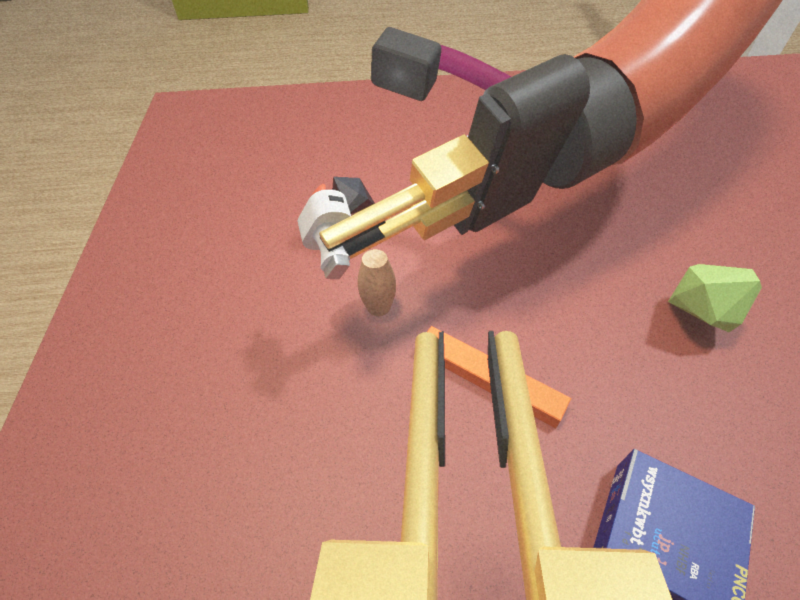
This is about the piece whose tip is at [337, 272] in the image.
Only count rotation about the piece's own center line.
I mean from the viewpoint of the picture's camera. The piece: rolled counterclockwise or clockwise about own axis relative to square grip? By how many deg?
29.3° clockwise
